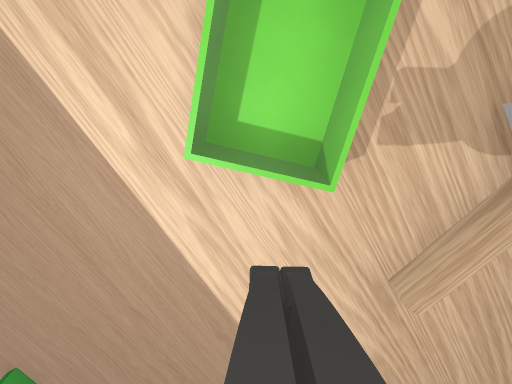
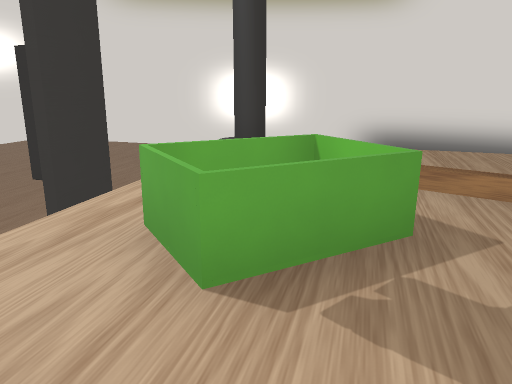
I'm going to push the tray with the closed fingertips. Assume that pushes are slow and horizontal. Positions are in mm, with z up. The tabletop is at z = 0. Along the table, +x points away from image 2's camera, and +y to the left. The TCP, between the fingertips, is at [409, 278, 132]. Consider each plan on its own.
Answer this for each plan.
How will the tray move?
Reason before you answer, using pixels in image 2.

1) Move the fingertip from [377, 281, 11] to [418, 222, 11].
Center of mass: [274, 200]
Path: [107, 272] to [251, 237]
Looking along the push, its line passes 26 mm right of the center of mass.
Pushing on the right turns it counterclockwise.
Answer: It slides, and turns counterclockwise by about 15° (seen from above).

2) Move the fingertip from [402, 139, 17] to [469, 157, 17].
Center of mass: [274, 200]
Path: [426, 238] to [354, 199]
Looking along the push, its line passes 51 mm right of the center of mass.
Pushing on the right turns it counterclockwise.
Answer: It slides, and turns counterclockwise by about 25° (seen from above).

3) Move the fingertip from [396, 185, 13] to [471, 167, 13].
Center of mass: [274, 200]
Path: [330, 250] to [337, 204]
Looking along the push, its line passes 37 mm right of the center of mass.
Pushing on the right turns it counterclockwise.
Answer: It slides, and turns counterclockwise by about 25° (seen from above).

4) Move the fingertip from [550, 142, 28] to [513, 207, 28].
Center of mass: [274, 200]
Path: [349, 161] to [273, 169]
Looking along the push, its line passes 46 mm right of the center of mass.
Pushing on the right turns it counterclockwise.
Answer: It slides, and turns counterclockwise by about 20° (seen from above).

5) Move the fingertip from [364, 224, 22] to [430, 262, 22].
Center of mass: [274, 200]
Path: [245, 261] to [178, 209]
Looking along the push, its line passes 61 mm left of the center of mass.
Pushing on the left turns it clockwise.
Answer: It slides, and turns clockwise by about 35° (seen from above).
